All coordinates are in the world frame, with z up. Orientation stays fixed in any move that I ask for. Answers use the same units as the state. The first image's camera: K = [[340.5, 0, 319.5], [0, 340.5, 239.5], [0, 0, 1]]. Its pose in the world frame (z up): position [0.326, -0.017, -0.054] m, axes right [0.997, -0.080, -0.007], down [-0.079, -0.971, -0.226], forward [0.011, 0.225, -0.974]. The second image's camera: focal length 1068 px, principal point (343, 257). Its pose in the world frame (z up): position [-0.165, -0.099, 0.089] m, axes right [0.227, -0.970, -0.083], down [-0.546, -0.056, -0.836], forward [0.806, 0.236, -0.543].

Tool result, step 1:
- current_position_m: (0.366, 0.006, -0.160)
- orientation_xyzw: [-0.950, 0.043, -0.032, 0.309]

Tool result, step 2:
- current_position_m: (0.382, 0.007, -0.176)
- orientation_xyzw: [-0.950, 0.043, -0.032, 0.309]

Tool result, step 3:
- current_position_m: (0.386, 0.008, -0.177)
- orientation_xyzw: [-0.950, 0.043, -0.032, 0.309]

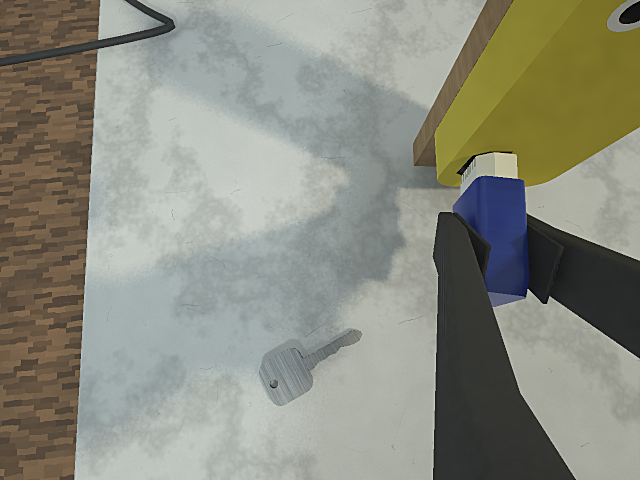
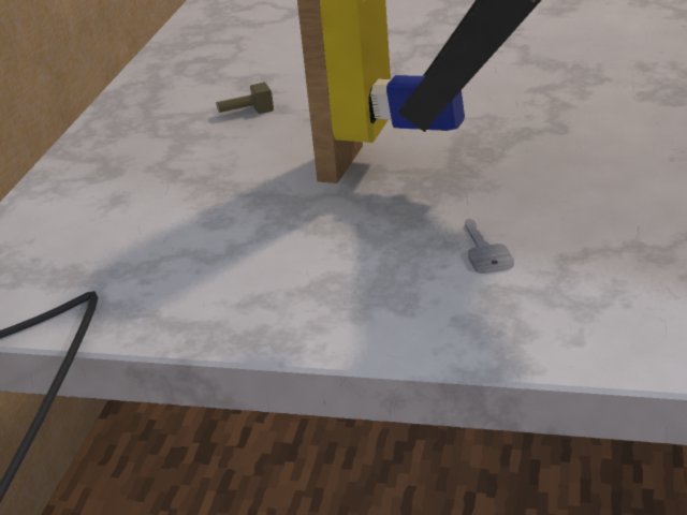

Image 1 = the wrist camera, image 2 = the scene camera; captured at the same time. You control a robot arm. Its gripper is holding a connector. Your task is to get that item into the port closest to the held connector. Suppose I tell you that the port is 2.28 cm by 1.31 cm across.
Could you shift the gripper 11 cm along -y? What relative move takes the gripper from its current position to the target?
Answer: (0.000, -0.110, 0.000)

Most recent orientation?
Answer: [-0.950, 0.043, -0.032, 0.309]

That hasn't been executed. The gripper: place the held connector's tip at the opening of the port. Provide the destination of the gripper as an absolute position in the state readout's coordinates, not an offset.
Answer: (0.386, 0.011, -0.180)
